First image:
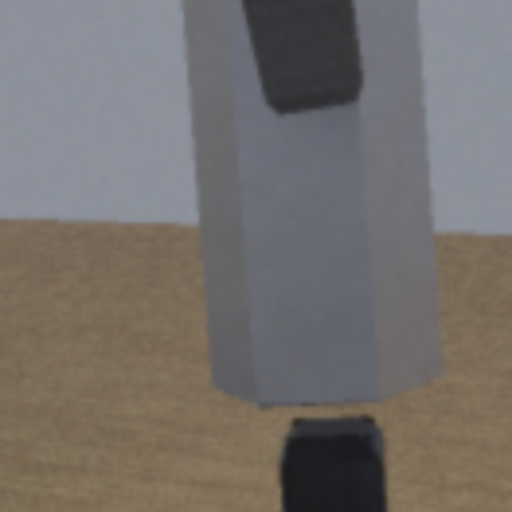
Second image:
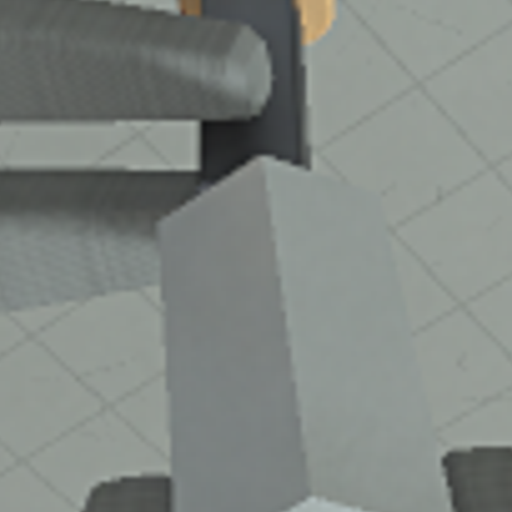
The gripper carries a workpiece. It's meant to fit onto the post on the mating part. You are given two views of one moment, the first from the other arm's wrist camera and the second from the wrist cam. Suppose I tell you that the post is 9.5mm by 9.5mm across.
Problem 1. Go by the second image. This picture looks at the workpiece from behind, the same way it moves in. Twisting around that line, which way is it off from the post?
Clockwise.
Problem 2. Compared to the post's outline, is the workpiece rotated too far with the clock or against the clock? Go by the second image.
with
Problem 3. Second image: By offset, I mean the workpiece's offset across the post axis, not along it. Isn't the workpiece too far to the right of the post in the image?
Yes
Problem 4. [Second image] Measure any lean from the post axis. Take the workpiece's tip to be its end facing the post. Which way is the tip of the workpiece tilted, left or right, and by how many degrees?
Left, 3.8 degrees
